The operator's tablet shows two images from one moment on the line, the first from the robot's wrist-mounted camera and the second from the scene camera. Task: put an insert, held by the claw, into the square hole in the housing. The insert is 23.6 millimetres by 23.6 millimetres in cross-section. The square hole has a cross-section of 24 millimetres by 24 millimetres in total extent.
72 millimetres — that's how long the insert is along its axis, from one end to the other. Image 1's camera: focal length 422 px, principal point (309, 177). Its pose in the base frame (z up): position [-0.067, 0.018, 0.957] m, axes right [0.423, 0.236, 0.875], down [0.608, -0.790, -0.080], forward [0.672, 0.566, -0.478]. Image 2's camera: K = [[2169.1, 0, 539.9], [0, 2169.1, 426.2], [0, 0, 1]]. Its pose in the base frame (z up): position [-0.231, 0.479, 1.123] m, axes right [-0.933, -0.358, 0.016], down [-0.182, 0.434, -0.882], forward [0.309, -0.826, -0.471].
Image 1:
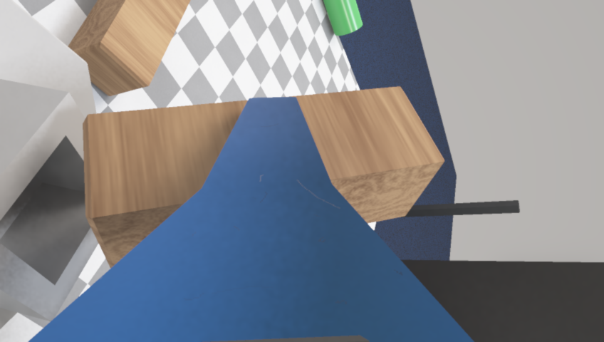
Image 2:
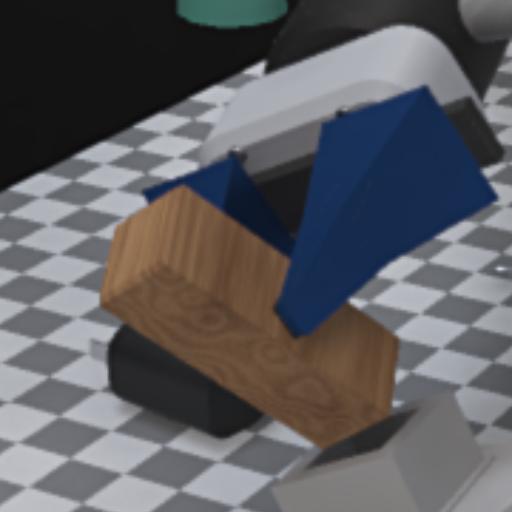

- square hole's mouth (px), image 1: (60, 212)
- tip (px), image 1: (96, 198)
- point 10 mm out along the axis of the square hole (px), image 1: (102, 222)
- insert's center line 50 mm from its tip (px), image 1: (326, 164)
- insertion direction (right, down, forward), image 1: [-0.97, -0.20, 0.13]
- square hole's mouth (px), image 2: (362, 438)
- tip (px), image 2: (364, 395)
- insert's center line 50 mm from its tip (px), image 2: (211, 292)
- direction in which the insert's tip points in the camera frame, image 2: [0.66, 0.47, 0.59]
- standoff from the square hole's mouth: 11.0 mm
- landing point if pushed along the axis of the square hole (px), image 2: (383, 435)
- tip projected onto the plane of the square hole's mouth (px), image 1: (48, 187)

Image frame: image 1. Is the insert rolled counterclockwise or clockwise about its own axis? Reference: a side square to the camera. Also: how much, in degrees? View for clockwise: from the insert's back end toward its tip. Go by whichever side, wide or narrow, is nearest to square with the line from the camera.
clockwise, 34.3°

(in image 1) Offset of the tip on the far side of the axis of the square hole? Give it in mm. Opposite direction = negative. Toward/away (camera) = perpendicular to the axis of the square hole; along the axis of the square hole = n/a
-5.9

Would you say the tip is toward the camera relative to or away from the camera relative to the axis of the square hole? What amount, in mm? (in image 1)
toward, 5.9 mm

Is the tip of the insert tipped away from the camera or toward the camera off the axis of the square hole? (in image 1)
toward

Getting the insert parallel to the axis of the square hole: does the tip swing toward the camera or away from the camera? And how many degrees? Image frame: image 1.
away, 23.4°

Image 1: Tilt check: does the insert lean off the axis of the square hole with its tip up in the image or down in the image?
down

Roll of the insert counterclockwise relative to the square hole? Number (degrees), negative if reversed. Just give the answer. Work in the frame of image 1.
0.0

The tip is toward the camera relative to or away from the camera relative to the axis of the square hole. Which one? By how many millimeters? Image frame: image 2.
toward, 5.6 mm

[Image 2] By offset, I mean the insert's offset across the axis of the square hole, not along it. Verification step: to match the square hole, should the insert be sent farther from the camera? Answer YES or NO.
YES

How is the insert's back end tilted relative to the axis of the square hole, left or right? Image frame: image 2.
left

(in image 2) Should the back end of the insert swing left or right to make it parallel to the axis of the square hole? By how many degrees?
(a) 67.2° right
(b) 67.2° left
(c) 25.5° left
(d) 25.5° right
d
